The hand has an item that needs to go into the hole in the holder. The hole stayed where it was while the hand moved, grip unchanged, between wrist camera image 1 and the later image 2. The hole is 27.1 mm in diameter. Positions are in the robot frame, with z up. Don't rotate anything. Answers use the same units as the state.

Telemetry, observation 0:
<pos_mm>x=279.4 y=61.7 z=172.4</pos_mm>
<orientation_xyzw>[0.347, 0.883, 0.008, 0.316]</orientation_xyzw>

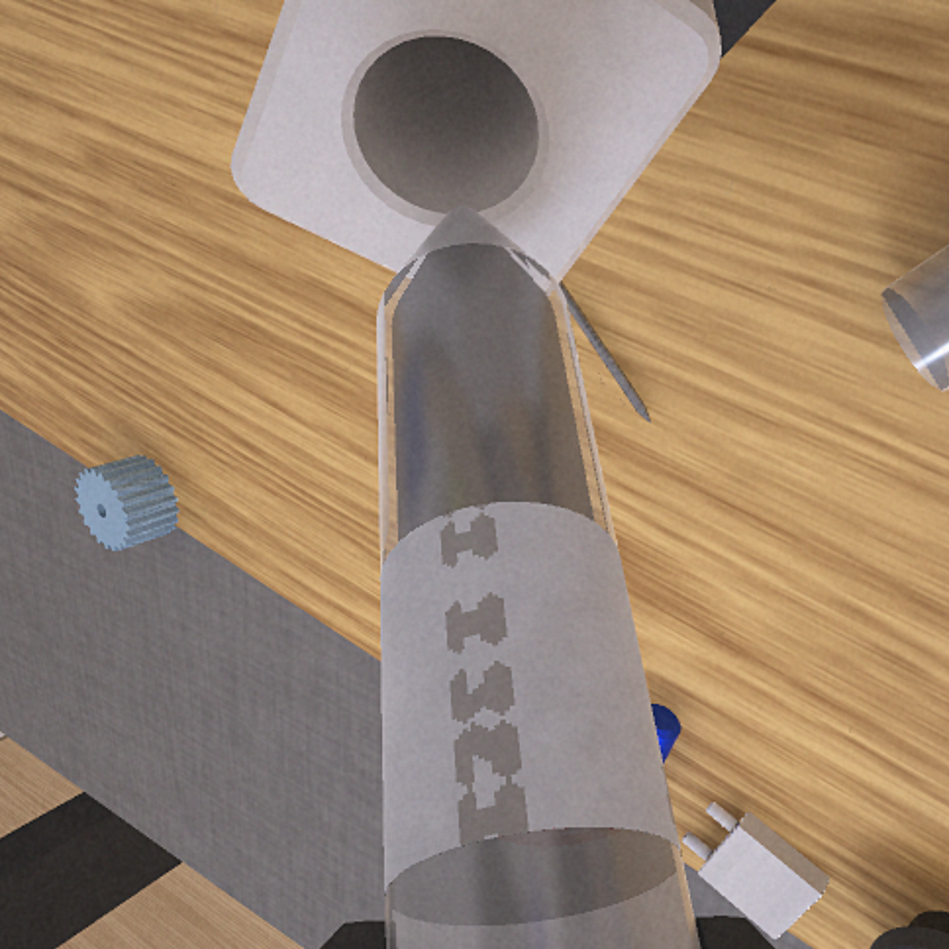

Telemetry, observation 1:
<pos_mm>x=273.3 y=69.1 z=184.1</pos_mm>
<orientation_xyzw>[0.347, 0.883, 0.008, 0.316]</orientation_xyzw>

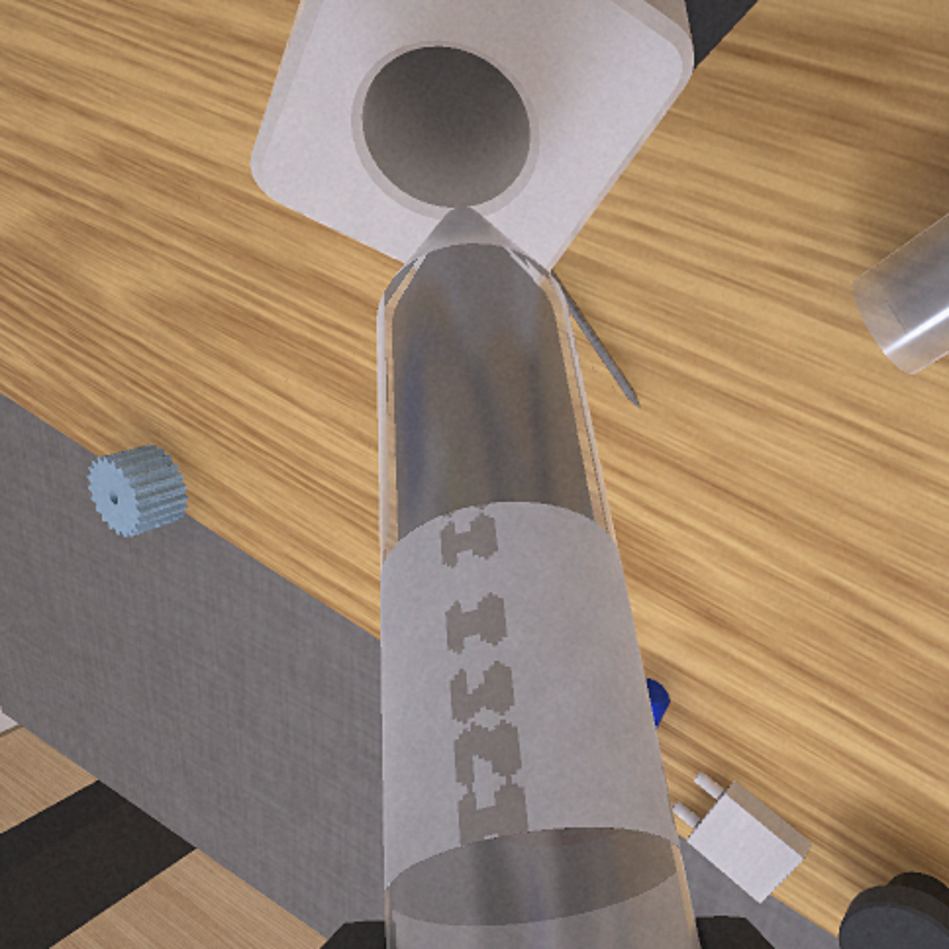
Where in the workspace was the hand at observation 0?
x=279.4 y=61.7 z=172.4
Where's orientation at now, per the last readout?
[0.347, 0.883, 0.008, 0.316]
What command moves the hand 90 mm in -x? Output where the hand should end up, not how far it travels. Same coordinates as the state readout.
x=183.3 y=69.1 z=184.1
